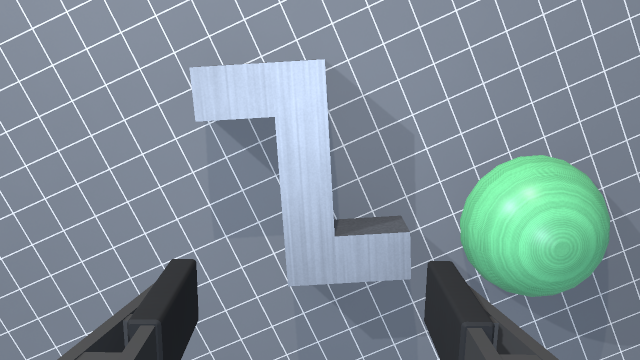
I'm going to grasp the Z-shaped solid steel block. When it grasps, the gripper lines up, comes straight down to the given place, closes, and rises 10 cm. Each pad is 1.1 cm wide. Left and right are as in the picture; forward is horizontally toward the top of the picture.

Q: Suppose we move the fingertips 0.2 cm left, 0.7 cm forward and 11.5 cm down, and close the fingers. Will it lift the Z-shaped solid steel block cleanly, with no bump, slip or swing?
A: Yes
